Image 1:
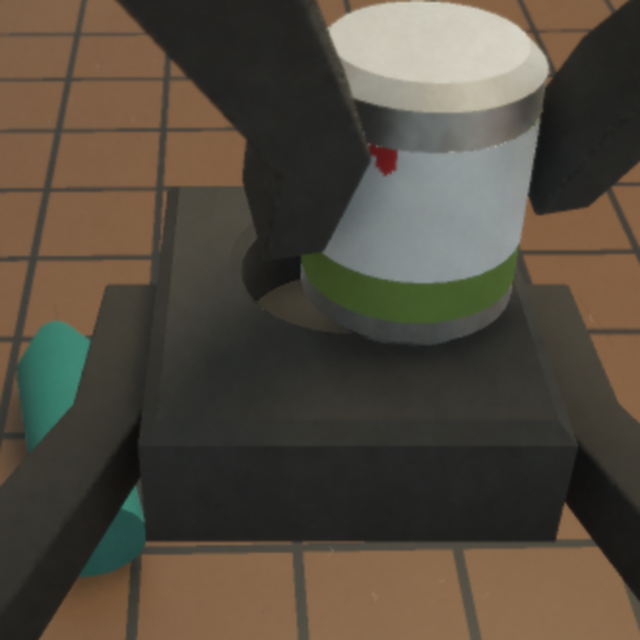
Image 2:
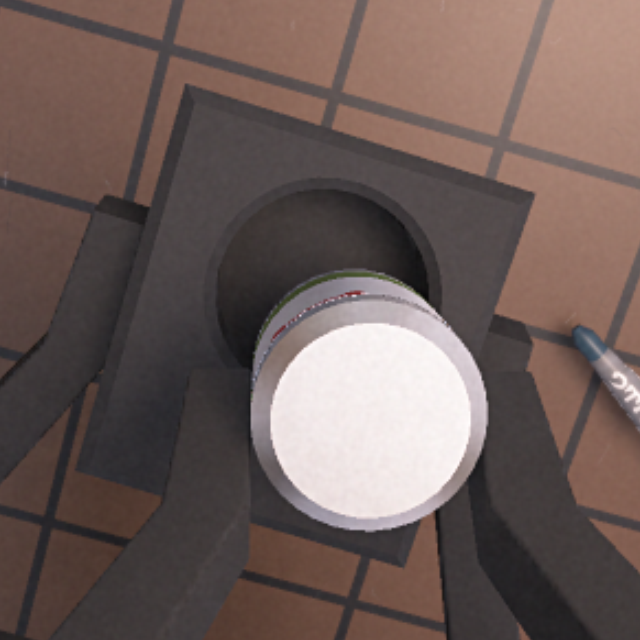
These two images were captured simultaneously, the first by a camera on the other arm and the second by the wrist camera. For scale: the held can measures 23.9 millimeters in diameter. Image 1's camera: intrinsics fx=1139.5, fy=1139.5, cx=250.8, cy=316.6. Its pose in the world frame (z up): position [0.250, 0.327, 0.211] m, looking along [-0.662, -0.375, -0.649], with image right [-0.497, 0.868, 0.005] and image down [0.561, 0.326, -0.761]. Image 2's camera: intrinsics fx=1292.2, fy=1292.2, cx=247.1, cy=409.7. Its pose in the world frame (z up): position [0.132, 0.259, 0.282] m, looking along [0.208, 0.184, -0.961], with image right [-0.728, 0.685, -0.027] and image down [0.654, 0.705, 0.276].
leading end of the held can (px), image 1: x=403, y=292
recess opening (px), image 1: x=350, y=260
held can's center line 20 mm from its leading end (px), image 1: x=419, y=138
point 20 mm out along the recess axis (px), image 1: x=359, y=109
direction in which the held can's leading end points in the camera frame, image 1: [0.00, 0.80, 0.60]
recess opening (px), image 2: x=322, y=298
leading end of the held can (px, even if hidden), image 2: x=350, y=364
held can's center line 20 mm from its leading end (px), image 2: x=362, y=398
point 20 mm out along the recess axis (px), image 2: x=330, y=324
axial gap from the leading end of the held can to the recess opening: 0.1 mm
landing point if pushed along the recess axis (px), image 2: x=350, y=364
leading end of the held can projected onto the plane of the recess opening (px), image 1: x=403, y=293
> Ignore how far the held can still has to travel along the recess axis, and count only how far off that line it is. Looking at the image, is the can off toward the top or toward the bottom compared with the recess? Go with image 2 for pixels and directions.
It's off toward the bottom of the image.
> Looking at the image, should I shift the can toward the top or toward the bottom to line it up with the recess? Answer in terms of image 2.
Shift it toward the top of the image.
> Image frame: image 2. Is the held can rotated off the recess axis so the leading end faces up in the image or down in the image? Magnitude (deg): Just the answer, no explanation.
0.0 degrees
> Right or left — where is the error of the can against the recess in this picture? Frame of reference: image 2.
Right
